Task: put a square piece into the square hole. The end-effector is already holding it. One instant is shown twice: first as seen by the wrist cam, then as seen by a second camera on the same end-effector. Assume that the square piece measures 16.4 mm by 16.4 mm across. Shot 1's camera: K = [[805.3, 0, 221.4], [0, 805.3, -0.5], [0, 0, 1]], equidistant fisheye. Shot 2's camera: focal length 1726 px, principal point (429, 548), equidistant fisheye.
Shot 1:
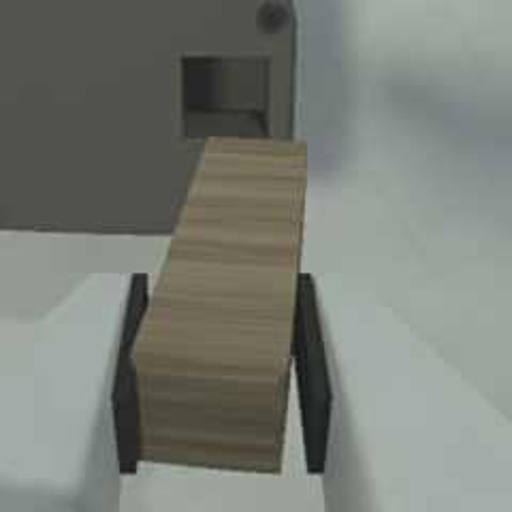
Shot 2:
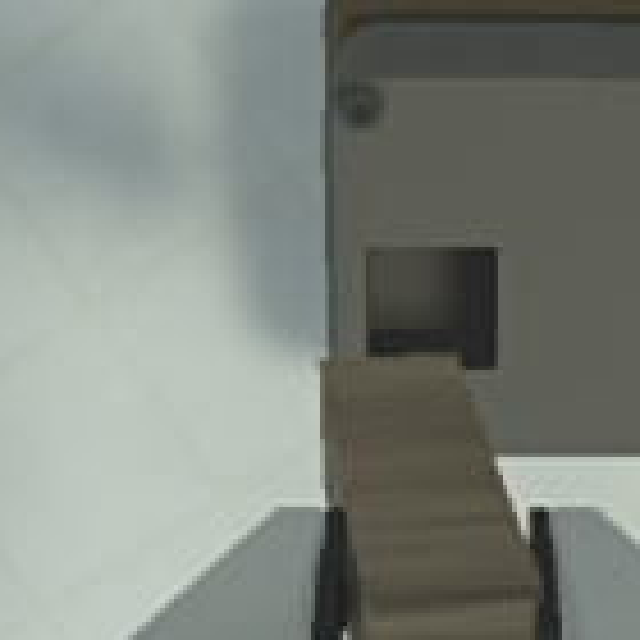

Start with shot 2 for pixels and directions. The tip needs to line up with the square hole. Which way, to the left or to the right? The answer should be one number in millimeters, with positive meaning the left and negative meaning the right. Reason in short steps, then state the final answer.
Tip at (387, 415), square hole at (431, 309)
Gap along the axis ≈ 37.5 mm
Pushed straight in, it lands at (394, 307)
Its miss has a component of 37.8 px to the left
Scale that way ≈ 7.06 px/mm
Offset = 37.8 / 7.06 = 5.4 mm
Answer: -5.4
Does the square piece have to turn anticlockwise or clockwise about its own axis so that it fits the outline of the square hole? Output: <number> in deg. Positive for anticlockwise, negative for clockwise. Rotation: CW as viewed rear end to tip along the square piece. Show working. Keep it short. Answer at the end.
Across its tip, its midline runs from (327, 419) to (446, 412)
Matched to the square hole, that would run from (327, 419) to (446, 412)
So it's rolled about 0°
Answer: 0
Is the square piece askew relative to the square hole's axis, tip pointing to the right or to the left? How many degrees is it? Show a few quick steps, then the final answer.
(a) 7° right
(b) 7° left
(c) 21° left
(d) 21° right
Tip at (387, 415)
50 mm back along its center line: (441, 624)
If it were straight, that would be at (373, 628)
The difference has a component of 67.7 px to the right
At about 10.38 px/mm, that's 67.7 / 10.38 = 6.5 mm
Its rear end leans asin(6.5 / 50) = 7° that way, so its tip points to the left
Answer: b
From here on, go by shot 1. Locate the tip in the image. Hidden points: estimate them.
(257, 180)
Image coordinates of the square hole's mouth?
(225, 98)
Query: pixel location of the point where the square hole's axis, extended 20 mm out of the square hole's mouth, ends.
(225, 137)
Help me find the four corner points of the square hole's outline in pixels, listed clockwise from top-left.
(180, 56), (270, 56), (268, 138), (182, 138)
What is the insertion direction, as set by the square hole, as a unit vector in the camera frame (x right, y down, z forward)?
[0.00, -0.25, 0.97]
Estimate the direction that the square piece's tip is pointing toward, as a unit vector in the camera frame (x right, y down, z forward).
[0.13, -0.25, 0.96]
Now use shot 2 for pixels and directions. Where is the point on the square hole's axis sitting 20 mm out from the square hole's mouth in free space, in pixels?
(431, 363)
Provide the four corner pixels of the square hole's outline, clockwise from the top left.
(364, 247), (498, 247), (497, 370), (366, 370)
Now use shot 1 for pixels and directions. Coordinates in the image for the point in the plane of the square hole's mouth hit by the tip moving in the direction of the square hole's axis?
(250, 99)
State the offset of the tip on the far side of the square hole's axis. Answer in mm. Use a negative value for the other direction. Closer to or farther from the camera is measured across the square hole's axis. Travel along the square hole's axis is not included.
+0.6
